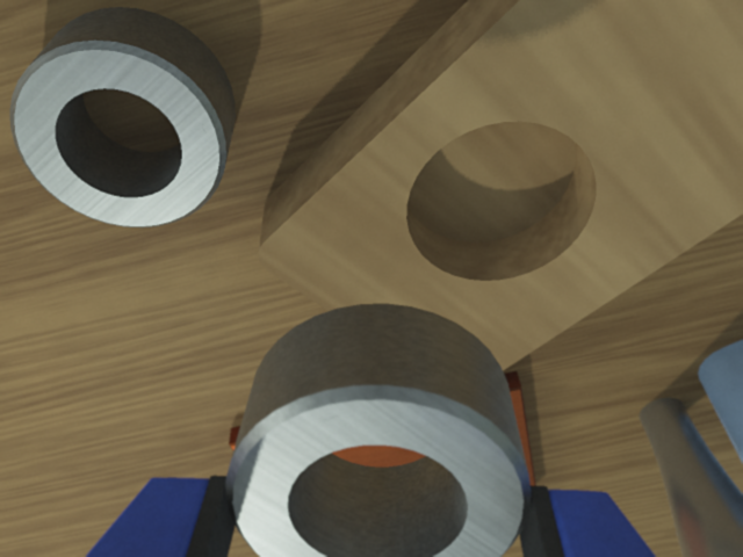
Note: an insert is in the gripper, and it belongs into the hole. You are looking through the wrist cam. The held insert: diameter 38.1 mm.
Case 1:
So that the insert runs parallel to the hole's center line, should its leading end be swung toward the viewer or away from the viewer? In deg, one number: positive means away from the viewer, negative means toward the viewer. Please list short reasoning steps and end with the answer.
Leading end at [379, 412]
10 mm back along its center line: [378, 463]
If it were straight, that would be at [384, 471]
The difference has a component of 8.0 px toward the viewer
At about 4.46 px/mm, that's 8.0 / 4.46 = 1.8 mm
Its rear end leans asin(1.8 / 10) = 10° that way, so its leading end points away from the viewer
Answer: -10
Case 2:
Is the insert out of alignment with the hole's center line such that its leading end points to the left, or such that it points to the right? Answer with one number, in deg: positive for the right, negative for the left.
2
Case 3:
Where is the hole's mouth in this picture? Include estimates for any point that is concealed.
[500, 208]
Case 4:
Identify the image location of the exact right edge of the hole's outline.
[596, 186]
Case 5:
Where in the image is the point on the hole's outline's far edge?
[510, 278]
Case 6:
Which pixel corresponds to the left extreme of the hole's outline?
[408, 229]
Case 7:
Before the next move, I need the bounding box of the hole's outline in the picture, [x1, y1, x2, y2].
[407, 121, 595, 280]
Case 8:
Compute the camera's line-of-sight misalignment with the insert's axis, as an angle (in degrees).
42 deg
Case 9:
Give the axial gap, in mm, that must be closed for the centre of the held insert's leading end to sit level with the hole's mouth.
49.5 mm
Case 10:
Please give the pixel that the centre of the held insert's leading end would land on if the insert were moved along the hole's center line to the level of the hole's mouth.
[364, 219]
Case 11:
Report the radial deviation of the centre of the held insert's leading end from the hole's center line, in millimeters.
27.8 mm
